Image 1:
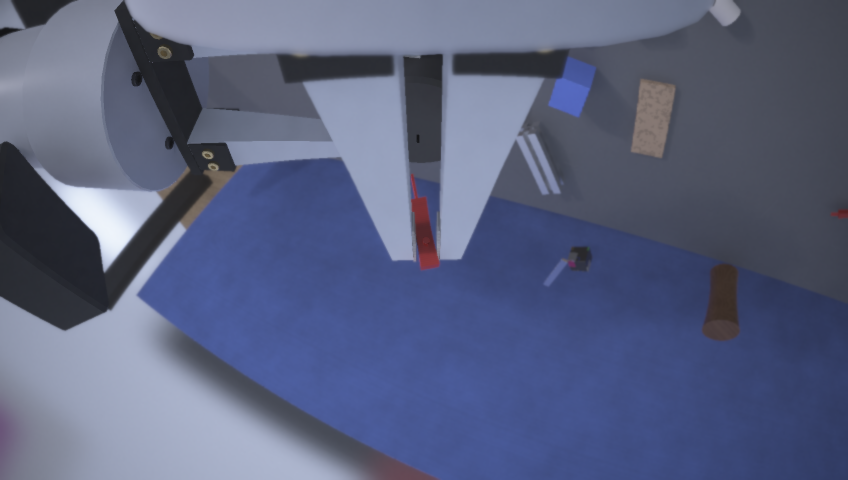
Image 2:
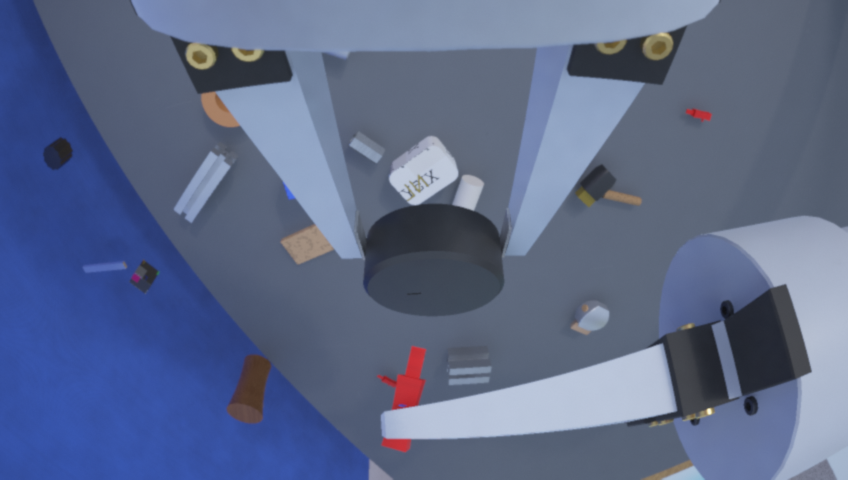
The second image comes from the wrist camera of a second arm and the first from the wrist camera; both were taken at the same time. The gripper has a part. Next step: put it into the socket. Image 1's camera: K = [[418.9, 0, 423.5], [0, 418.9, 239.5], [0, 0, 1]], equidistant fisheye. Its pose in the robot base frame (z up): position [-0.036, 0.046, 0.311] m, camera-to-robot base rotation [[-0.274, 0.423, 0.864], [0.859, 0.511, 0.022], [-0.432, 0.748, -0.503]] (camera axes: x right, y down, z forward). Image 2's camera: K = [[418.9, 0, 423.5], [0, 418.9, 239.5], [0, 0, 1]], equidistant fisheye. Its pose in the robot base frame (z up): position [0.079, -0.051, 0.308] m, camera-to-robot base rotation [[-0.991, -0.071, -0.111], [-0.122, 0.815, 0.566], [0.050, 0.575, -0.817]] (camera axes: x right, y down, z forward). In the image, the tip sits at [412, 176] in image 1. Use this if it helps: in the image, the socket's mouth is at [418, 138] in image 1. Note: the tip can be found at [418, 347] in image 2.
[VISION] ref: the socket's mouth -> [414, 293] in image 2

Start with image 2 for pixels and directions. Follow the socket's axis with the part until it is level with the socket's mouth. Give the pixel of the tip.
[419, 292]
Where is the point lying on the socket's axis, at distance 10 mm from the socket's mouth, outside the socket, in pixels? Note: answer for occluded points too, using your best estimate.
[413, 326]
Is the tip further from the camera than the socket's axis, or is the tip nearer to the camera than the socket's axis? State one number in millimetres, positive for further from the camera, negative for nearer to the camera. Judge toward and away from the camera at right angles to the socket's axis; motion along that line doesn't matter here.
-0.8
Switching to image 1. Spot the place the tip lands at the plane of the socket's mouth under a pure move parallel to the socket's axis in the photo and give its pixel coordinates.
[416, 135]
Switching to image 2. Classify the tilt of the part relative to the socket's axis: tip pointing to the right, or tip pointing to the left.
Right
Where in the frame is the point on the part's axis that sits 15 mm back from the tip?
[406, 400]
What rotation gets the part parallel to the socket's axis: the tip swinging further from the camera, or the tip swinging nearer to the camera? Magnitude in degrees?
17.5° further
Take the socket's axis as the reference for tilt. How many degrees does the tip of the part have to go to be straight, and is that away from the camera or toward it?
17.5°, away from the camera
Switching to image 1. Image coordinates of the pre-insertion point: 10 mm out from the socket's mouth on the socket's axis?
[415, 162]
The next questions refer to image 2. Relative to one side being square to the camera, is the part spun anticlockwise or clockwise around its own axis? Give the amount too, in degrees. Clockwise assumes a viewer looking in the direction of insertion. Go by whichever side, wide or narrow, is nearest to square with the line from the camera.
Can't tell exactly from this view: somewhere between 10.0° clockwise and 23.0° anticlockwise. I'd look again from closer, or from another side.
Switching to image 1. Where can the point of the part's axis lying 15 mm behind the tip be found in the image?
[421, 222]
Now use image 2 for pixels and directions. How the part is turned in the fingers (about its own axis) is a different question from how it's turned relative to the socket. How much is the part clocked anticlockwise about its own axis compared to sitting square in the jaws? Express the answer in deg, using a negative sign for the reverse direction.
-1.4
